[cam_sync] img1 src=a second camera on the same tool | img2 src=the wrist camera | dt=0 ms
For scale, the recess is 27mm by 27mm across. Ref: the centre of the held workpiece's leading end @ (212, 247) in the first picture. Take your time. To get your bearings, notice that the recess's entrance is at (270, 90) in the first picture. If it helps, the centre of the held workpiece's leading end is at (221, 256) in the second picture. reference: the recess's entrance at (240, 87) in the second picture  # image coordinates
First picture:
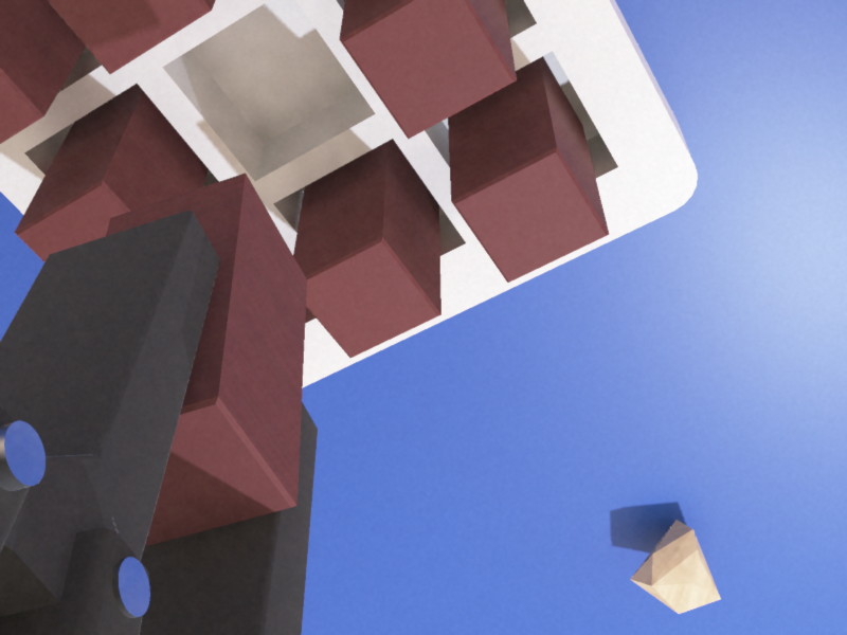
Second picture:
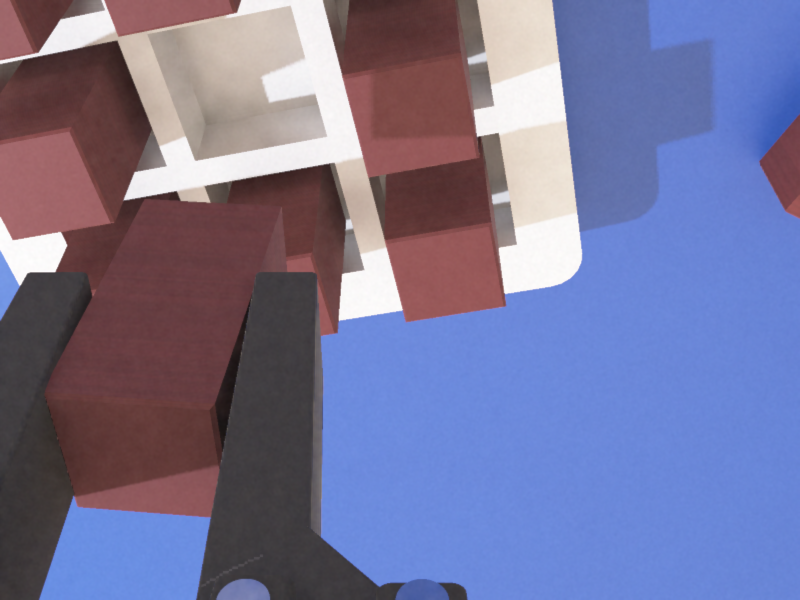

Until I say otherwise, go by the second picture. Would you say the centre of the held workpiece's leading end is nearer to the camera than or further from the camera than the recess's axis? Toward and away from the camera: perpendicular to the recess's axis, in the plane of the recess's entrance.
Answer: Nearer
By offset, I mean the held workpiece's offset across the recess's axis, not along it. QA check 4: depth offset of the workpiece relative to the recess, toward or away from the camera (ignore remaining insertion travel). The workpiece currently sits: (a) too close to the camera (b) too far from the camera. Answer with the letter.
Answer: a
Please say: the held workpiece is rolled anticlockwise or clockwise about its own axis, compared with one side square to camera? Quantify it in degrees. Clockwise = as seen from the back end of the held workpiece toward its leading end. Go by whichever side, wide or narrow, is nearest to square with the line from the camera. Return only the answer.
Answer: Anticlockwise, 23°
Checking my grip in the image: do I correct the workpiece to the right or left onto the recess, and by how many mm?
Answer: Left, 3.8 mm
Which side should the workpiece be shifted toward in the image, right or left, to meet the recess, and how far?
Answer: Left, 3.8 mm
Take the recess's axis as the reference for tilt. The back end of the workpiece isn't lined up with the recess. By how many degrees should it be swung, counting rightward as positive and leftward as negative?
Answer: +5°
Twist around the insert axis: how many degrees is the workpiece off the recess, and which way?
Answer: 12°, clockwise
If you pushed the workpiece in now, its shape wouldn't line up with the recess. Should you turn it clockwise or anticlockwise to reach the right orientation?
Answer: Turn it anticlockwise.
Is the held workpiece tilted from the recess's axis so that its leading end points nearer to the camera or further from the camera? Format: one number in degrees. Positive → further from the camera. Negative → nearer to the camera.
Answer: -3
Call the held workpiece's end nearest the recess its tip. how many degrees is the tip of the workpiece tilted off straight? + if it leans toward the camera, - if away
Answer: +3°
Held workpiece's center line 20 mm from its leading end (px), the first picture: (196, 351)
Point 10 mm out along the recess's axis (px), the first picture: (263, 117)
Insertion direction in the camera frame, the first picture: [0.00, -0.61, 0.79]
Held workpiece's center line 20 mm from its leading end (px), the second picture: (185, 347)
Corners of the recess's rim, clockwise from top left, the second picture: (147, 34), (290, 5), (327, 136), (194, 161)
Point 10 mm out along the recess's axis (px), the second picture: (233, 112)
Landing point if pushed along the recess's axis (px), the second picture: (261, 87)
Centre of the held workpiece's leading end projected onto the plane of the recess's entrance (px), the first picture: (260, 71)
